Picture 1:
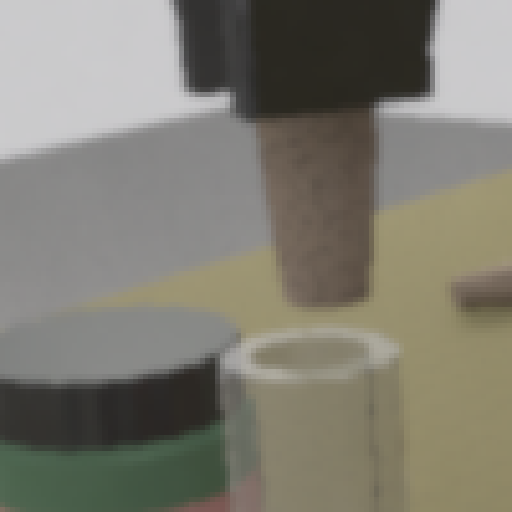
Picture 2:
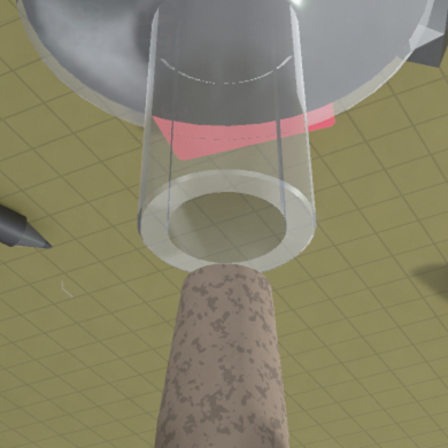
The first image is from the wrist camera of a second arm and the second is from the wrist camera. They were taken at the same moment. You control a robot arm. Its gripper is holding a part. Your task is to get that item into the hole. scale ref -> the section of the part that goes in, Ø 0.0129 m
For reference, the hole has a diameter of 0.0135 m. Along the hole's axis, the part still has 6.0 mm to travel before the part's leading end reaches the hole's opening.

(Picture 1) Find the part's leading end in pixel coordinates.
(327, 296)
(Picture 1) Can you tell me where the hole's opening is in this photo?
(308, 352)
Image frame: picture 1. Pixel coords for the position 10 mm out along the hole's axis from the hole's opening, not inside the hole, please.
(302, 265)
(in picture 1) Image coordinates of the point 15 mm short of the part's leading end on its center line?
(319, 163)
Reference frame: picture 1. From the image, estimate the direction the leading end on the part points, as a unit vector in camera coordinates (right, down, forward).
[0.05, 0.91, 0.41]
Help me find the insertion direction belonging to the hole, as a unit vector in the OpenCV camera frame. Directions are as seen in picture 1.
[0.06, 0.92, 0.38]
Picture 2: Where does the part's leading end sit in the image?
(226, 288)
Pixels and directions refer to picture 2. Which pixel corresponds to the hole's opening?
(226, 228)
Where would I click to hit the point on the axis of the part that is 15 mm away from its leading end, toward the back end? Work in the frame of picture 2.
(222, 422)
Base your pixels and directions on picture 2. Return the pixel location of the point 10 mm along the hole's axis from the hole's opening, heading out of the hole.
(227, 308)
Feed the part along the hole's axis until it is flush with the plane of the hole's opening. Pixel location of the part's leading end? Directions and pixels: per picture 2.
(226, 242)
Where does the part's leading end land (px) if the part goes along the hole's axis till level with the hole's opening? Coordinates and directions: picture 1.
(330, 348)
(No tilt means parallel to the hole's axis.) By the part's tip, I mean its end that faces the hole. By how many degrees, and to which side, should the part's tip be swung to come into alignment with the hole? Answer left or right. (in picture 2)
1.9 degrees, left
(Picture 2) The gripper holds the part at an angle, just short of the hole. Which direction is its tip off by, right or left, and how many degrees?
Right, 1.9 degrees
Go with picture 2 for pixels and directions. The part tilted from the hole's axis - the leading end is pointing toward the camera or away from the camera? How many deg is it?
away, 0.1 deg
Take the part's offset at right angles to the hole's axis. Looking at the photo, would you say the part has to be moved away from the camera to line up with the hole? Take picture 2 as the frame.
No
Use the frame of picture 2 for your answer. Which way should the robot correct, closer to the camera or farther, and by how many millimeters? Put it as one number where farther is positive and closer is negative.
-2.6 mm
